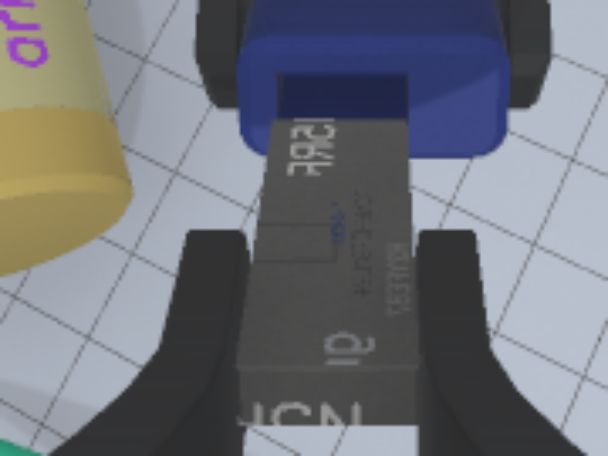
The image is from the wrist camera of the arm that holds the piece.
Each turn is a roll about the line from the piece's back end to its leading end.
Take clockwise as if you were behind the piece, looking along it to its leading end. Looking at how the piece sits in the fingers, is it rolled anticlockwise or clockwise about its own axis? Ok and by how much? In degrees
0 deg
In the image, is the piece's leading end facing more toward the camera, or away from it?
away
